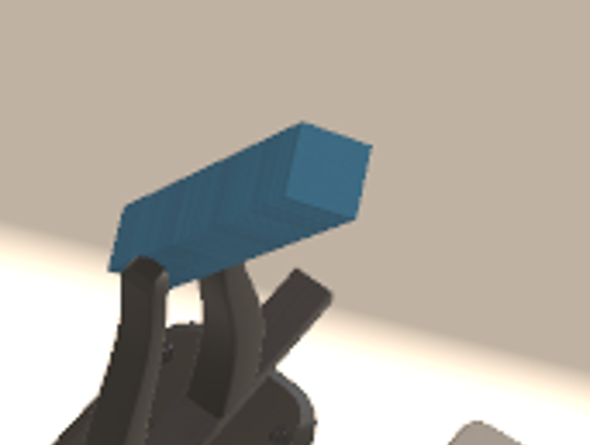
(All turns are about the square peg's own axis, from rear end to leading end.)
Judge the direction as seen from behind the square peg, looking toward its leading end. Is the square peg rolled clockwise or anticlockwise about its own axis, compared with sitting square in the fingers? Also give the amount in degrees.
clockwise, 29°
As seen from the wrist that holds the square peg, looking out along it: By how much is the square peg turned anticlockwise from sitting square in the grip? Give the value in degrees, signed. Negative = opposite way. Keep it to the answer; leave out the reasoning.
-29
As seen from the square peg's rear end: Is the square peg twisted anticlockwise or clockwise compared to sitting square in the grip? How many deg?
clockwise, 29°
